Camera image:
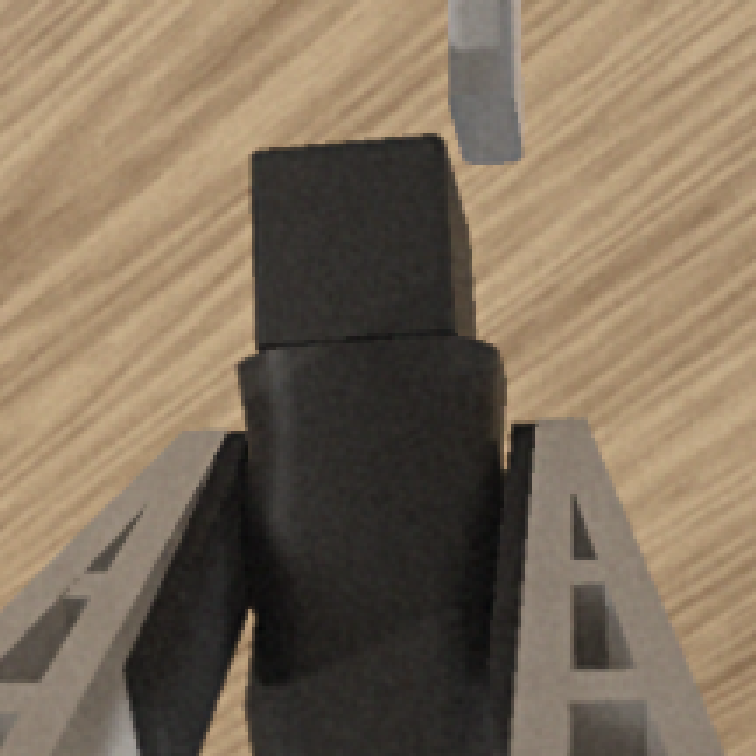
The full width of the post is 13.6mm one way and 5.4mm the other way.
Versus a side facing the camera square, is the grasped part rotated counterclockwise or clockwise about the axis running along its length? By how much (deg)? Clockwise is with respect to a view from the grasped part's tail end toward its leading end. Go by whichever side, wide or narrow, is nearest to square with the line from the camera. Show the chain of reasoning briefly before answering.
Across its leading end, its midline runs from (277, 203) to (459, 187)
Square to the camera, that would run from (276, 199) to (459, 191)
So it's rolled about 8° counterclockwise
Final answer: Counterclockwise, 8°
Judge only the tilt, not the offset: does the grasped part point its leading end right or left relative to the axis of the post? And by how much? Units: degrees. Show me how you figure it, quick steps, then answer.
Leading end at (368, 195)
30 mm back along its center line: (385, 559)
If it were straight, that would be at (364, 557)
The difference has a component of 20.4 px right
At about 13.05 px/mm, that's 20.4 / 13.05 = 1.6 mm
Its tail end leans asin(1.6 / 30) = 3° that way, so its leading end points left
Final answer: Left, 3°
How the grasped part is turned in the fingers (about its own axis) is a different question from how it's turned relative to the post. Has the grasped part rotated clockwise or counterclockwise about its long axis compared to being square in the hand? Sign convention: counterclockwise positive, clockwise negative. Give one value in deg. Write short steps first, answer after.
Across its leading end, its midline runs from (277, 203) to (459, 187)
Square in the fingers, that would run from (277, 203) to (459, 187)
So it's rolled about 0°
Final answer: 0
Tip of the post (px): (487, 129)
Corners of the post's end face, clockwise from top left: (446, 94), (513, 90), (525, 162), (463, 165)
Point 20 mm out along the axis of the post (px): (490, 359)
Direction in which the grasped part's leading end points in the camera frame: [-0.06, -0.96, 0.26]
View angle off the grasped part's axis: 68°
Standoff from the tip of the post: 5.9 mm
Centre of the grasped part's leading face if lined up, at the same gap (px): (488, 195)
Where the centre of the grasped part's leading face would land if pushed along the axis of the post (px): (368, 129)
